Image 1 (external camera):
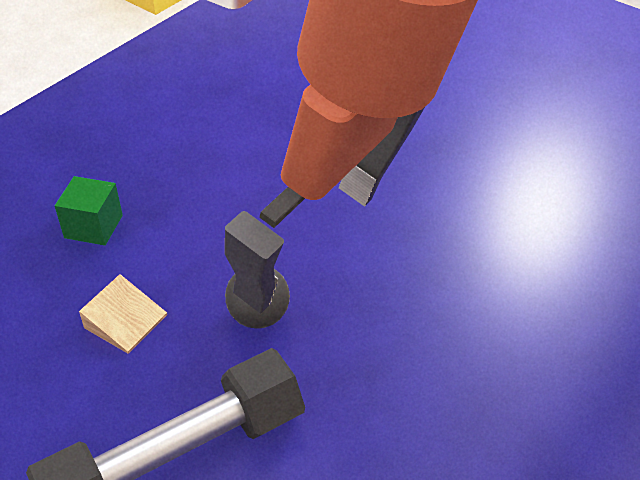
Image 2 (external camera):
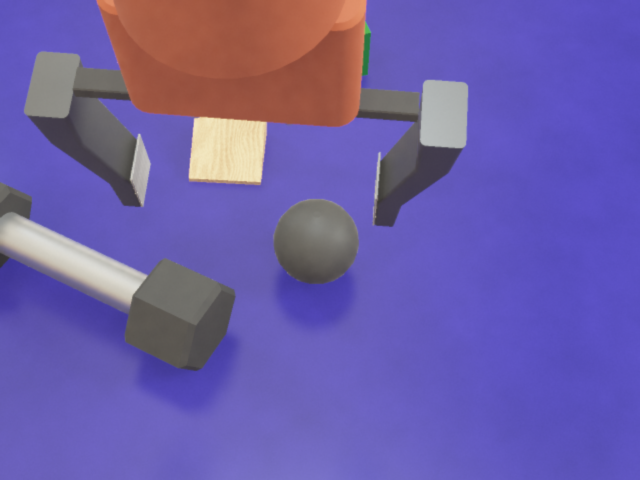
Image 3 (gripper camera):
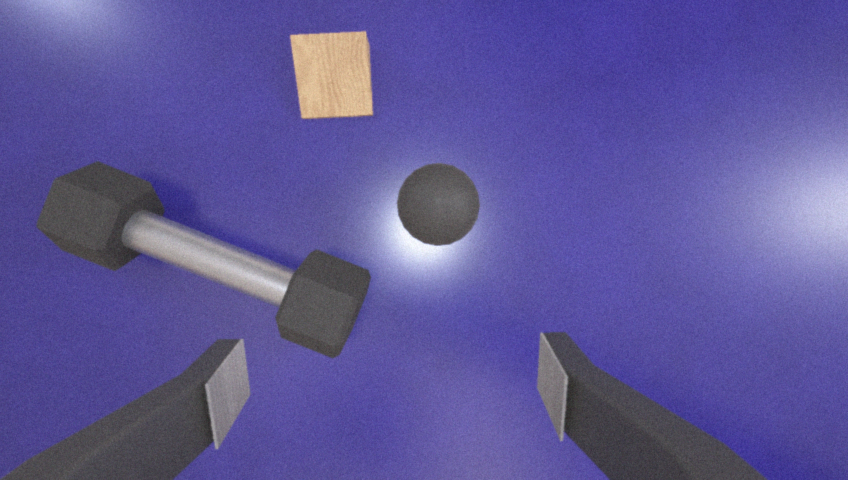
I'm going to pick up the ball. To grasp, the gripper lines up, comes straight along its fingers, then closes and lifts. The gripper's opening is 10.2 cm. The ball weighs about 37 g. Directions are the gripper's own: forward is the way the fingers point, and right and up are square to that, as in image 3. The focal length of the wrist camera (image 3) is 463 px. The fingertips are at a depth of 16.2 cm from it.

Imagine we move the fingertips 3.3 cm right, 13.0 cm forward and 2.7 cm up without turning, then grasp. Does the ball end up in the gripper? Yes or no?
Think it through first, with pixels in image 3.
Open fingertips: (372, 211) and (540, 208)
Their height above the table: 1.9 cm
Way in: clear.
The fingers overlap it by 2.8 cm from their tips.
Width at the pads: 4.8 cm
Once gripped, the pads press on it head-on.
Weight: about 37 g
Center of mass: (438, 204)
The pads can hold that.
Answer: Yes
